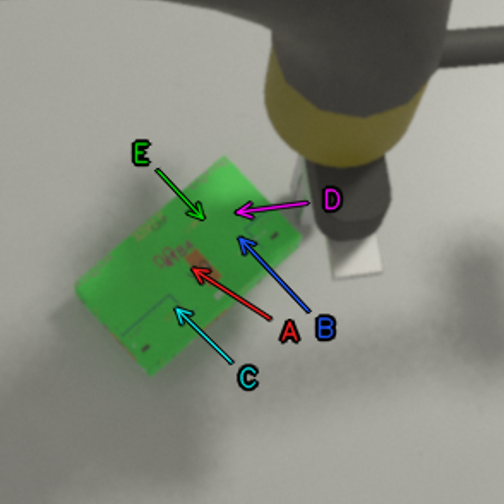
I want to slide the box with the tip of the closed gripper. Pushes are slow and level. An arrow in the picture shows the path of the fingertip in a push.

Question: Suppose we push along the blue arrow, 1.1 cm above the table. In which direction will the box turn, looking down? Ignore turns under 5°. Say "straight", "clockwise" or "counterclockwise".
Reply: counterclockwise
